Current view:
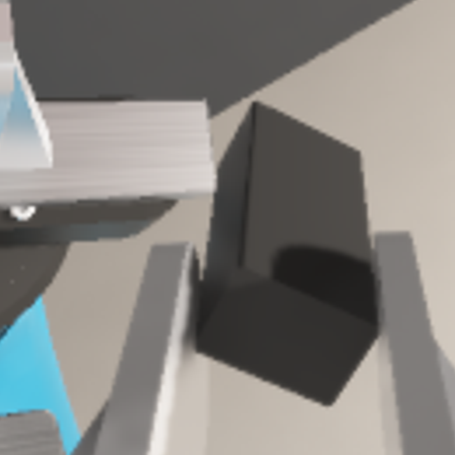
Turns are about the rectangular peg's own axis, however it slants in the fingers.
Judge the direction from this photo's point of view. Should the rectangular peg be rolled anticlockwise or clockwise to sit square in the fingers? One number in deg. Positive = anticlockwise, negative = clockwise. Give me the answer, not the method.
31
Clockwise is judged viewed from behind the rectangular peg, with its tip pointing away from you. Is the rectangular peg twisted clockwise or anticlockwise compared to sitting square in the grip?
Clockwise
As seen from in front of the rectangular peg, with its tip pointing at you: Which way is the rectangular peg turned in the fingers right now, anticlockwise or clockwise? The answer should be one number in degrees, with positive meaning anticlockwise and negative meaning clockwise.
31
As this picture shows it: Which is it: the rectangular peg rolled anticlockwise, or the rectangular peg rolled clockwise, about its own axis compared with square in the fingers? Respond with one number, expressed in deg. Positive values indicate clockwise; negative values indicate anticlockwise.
31
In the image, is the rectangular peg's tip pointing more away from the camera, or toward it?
Away
